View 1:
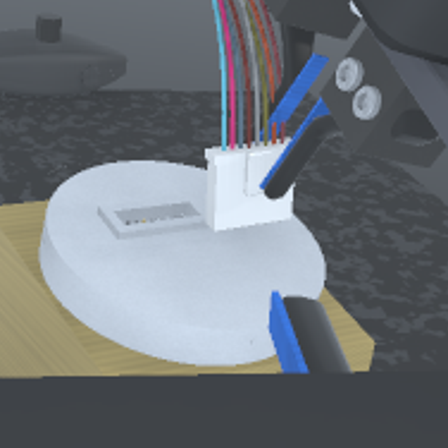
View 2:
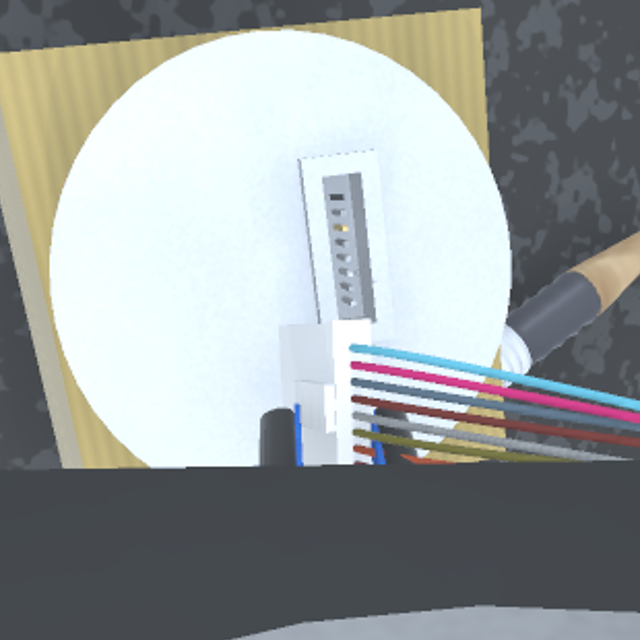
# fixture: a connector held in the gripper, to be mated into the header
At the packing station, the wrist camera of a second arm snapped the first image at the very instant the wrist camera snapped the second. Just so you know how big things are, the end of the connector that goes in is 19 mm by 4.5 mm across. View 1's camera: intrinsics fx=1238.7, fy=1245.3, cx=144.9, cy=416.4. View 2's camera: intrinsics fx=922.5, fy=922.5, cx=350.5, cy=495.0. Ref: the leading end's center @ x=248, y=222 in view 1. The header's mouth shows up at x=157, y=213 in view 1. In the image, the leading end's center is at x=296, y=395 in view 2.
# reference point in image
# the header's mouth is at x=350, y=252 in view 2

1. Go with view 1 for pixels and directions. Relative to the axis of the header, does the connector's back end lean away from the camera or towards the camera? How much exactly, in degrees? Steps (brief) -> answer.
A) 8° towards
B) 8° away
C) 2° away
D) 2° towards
If it were straight, the connector would be seen about 59° from end-on
It's seen about 67° from end-on
Its back end leans 67 - 59 = 8° away from the camera, so its leading end points towards the camera
Answer: B
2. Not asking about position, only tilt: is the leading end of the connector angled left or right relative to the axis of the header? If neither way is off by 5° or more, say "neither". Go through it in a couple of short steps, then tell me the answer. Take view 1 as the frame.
Leading end at x=248, y=222
10 mm back along its center line: x=251, y=179
If it were straight, that would be at x=260, y=183
The difference has a component of 10.0 px left
At about 4.59 px/mm, that's 10.0 / 4.59 = 2.2 mm
Its back end leans asin(2.2 / 10) = 13° that way, so its leading end points right
Answer: right
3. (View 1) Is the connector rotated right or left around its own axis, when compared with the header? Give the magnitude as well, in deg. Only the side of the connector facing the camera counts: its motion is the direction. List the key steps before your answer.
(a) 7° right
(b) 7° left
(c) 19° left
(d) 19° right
Across its leading end, its midline runs from x=209, y=228 to x=286, y=216
Matched to the header, that would run from x=212, y=230 to x=283, y=214
So it's rolled about 7° left
Answer: b
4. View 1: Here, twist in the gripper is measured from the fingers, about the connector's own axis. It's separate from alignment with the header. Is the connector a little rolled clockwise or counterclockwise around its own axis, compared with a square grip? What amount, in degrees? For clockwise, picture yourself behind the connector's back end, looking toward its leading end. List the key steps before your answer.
Across its leading end, its midline runs from x=209, y=228 to x=286, y=216
Square in the fingers, that would run from x=209, y=228 to x=287, y=216
So it's rolled about 2° counterclockwise
Answer: counterclockwise, 2°
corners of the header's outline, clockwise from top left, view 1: x=113, y=211, x=189, y=202, x=200, y=215, x=124, y=224
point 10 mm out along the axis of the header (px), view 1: x=167, y=174
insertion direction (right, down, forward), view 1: [-0.20, 0.73, 0.65]
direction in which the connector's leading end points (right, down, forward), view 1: [-0.01, 0.85, 0.53]
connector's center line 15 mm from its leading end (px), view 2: x=345, y=405
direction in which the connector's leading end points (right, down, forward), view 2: [-0.45, -0.18, 0.87]
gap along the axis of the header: 2.2 mm
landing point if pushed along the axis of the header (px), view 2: x=293, y=391
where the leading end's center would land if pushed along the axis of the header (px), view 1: x=246, y=230
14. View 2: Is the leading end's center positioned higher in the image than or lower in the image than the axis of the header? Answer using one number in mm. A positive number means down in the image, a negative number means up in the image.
+18.6
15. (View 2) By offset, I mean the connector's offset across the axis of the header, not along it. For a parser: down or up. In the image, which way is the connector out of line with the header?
down
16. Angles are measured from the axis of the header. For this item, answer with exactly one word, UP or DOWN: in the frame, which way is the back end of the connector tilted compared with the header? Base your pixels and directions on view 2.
UP
